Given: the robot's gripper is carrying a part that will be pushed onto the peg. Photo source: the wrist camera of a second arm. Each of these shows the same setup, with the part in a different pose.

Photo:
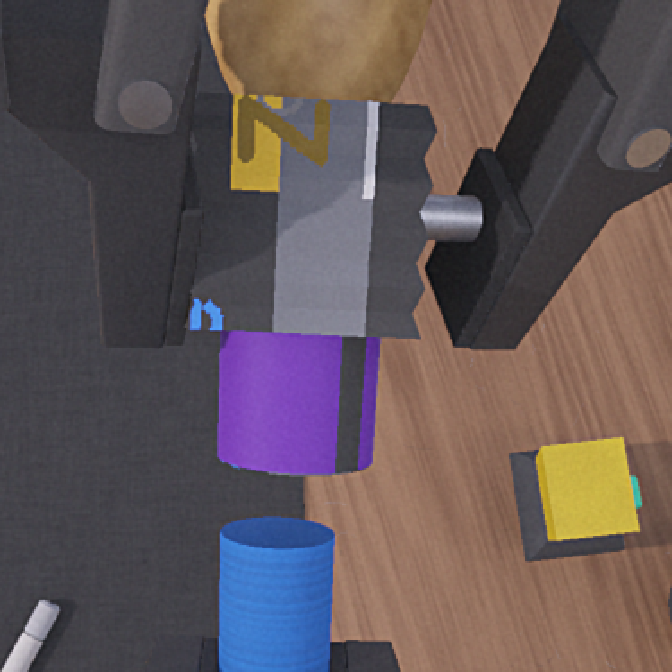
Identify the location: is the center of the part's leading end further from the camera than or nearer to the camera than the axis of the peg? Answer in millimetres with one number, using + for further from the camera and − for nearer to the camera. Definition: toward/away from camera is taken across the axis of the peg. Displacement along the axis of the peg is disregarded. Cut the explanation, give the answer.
-3
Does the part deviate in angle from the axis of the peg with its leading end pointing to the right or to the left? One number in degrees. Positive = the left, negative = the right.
1
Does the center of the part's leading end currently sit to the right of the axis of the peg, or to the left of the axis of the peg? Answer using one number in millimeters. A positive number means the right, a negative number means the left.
2
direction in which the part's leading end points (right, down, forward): [-0.05, 0.97, 0.23]

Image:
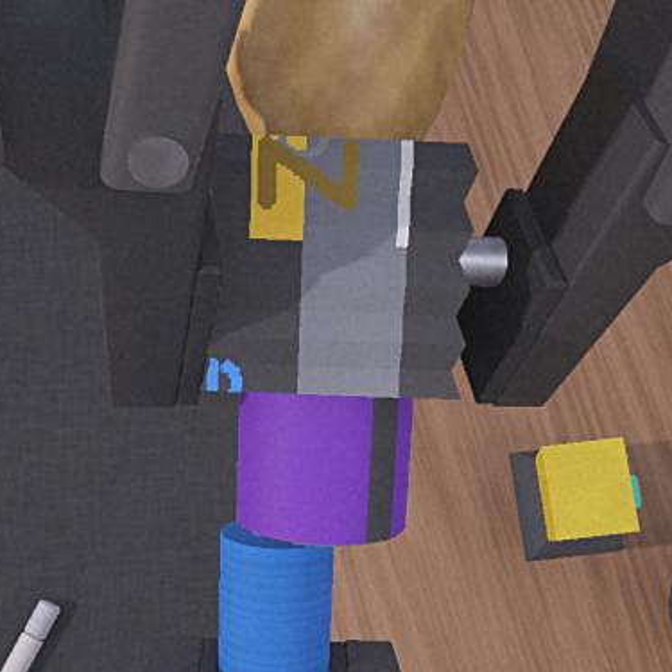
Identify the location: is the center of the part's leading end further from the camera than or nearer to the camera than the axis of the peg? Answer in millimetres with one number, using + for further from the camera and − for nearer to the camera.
-14
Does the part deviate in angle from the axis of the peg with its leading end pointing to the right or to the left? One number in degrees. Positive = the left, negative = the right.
0
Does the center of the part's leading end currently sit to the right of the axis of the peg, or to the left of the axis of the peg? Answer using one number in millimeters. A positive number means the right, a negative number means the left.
6
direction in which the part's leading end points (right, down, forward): [-0.04, 0.97, 0.22]

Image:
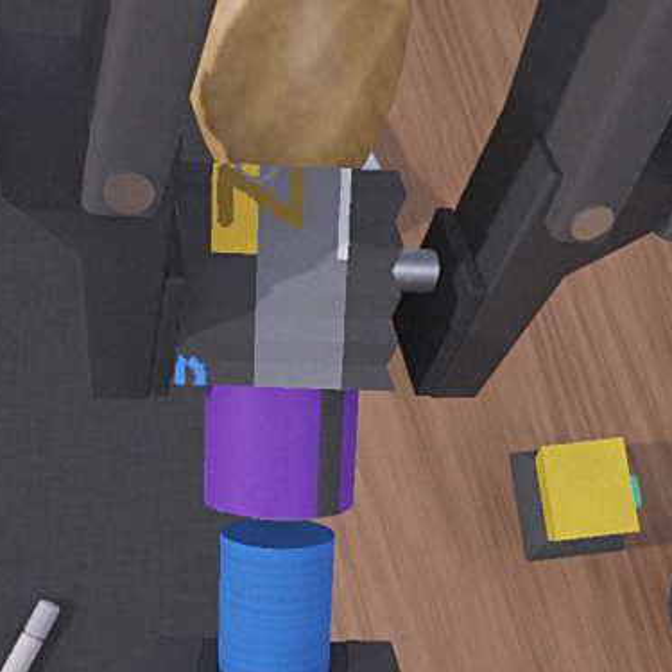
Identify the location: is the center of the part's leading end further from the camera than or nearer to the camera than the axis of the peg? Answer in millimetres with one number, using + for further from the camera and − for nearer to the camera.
0
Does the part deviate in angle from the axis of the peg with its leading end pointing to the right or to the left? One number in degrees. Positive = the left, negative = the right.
0
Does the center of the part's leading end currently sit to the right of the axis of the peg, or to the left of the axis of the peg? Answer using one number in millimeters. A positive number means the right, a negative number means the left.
0
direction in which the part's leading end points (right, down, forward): [-0.04, 0.97, 0.22]

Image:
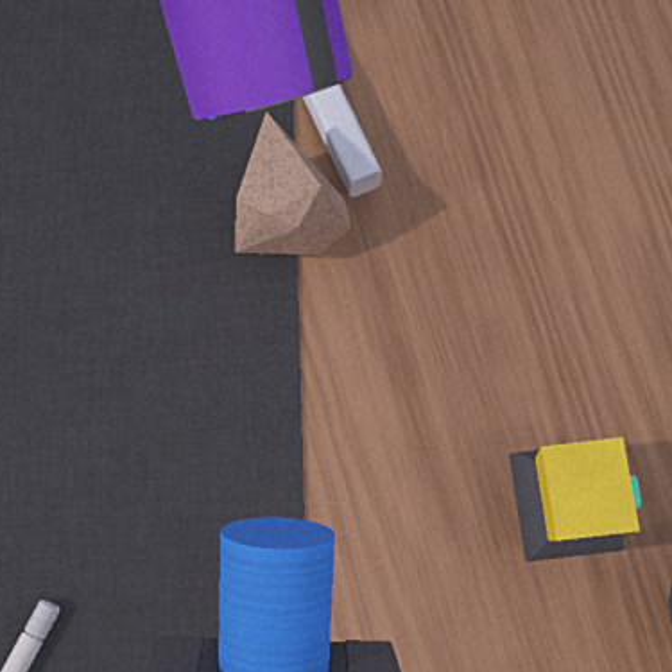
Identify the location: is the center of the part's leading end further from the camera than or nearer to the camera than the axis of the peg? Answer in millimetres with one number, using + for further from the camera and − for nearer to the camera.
0
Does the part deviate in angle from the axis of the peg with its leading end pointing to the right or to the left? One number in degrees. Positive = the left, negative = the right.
-16
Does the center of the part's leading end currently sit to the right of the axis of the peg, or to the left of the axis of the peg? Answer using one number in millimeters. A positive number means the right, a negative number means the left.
-2
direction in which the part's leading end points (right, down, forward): [0.24, 0.85, 0.48]

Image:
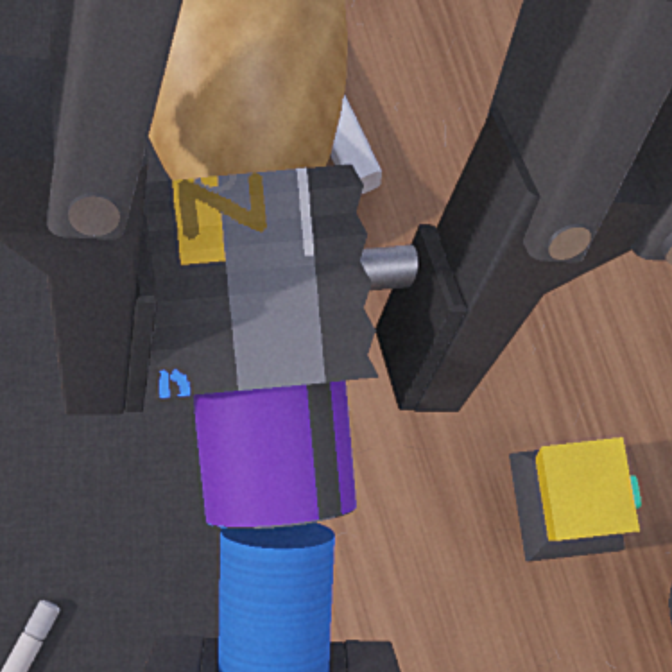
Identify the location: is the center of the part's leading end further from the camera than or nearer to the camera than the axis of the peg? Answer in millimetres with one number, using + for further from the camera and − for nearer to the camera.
-2
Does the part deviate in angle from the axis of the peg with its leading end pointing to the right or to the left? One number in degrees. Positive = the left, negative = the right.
-7
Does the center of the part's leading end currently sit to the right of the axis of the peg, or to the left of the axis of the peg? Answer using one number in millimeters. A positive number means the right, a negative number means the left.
0
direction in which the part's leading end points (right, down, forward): [0.09, 0.99, 0.11]

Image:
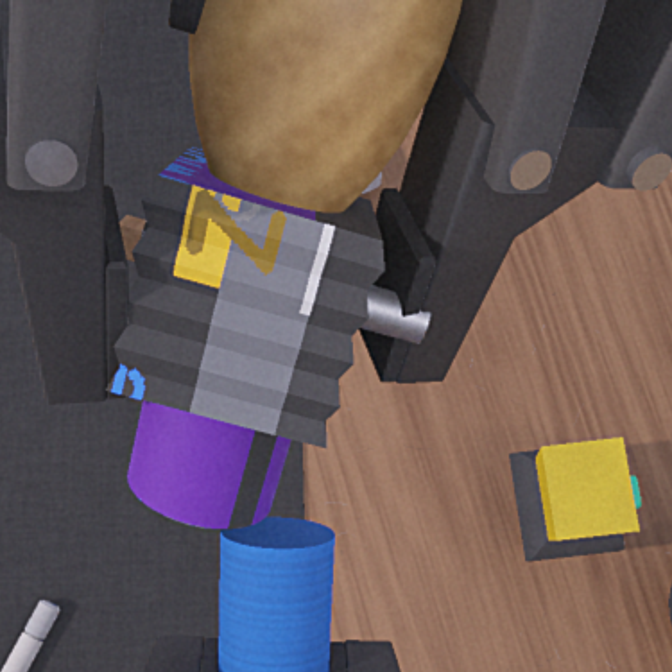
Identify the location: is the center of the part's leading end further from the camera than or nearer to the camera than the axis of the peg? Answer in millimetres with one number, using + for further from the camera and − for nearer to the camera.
4
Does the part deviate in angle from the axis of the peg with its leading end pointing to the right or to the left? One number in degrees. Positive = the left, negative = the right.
13
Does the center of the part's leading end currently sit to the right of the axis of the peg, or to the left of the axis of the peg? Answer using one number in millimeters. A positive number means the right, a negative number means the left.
-11
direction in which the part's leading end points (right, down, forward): [-0.27, 0.85, 0.45]

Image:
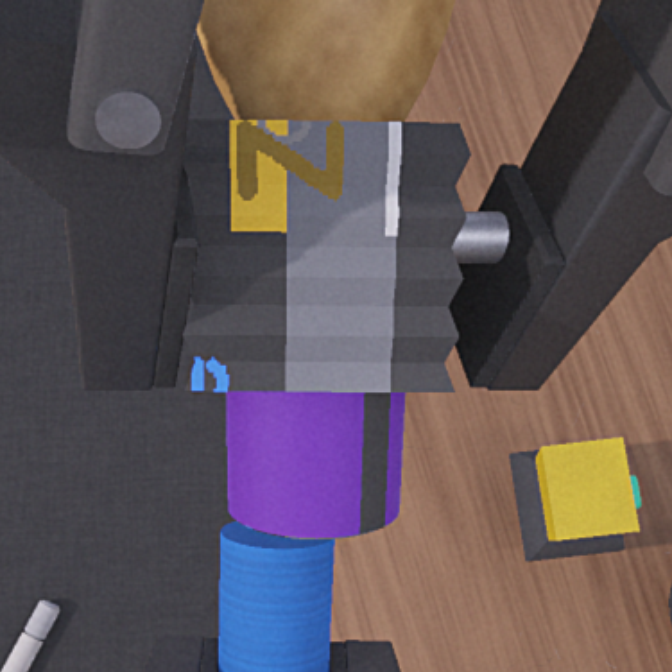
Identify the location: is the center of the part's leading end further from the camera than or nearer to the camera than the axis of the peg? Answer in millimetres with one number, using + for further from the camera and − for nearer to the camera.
-15
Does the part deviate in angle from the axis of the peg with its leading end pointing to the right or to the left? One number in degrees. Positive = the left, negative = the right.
-1
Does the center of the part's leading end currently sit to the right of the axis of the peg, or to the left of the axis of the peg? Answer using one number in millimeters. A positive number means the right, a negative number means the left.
4
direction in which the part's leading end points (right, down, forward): [-0.01, 0.95, 0.32]

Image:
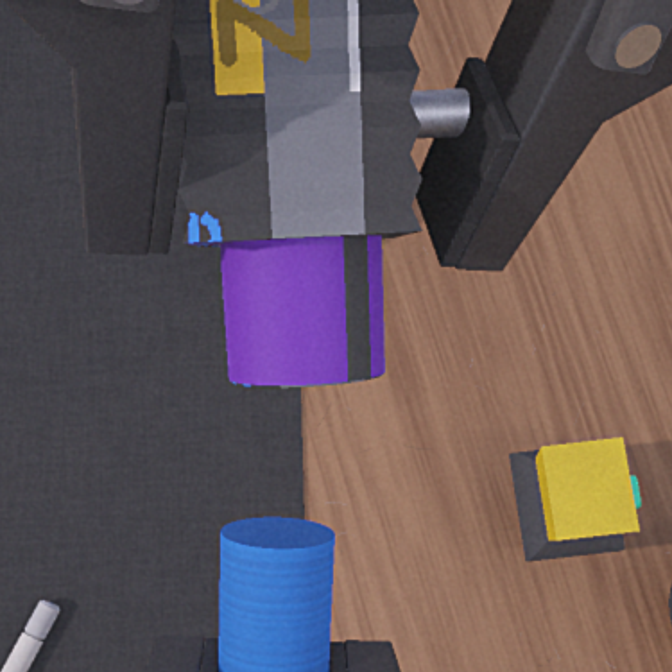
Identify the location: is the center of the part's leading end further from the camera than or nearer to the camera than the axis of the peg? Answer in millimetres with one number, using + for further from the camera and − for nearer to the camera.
-2
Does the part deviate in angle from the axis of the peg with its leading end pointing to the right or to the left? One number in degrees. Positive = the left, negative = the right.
-5
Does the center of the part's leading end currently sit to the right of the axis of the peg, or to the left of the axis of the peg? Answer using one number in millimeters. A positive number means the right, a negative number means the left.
3
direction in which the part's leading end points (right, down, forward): [0.05, 0.97, 0.24]
